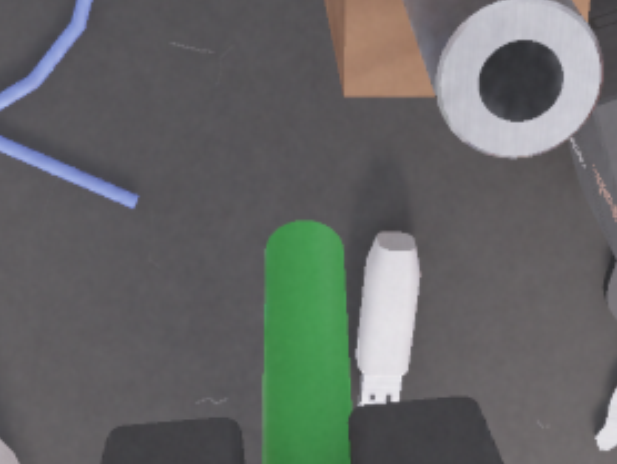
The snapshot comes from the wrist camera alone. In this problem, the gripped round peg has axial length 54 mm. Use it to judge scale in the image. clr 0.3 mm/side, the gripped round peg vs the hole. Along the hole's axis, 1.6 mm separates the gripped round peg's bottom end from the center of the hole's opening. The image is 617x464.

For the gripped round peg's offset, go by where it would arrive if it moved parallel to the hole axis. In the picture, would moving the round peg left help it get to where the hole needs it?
No
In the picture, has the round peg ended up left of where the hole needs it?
Yes
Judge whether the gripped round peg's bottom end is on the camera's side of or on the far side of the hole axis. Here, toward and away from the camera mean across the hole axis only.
far side
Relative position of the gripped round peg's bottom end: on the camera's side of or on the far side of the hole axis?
far side
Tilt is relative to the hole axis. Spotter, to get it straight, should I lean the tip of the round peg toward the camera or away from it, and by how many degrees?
Away from the camera, 9°
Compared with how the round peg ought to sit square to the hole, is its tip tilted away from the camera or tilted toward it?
Toward it
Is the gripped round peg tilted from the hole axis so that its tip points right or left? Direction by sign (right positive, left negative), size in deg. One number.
5
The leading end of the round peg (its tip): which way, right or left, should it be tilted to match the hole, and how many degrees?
Left, 5°
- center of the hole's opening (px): [520, 81]
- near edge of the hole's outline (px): [511, 41]
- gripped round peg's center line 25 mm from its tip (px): [307, 440]
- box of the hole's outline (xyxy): [478, 40, 563, 121]
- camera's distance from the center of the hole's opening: 13.1 cm
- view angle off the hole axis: 23°
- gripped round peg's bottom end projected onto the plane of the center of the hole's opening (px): [303, 238]
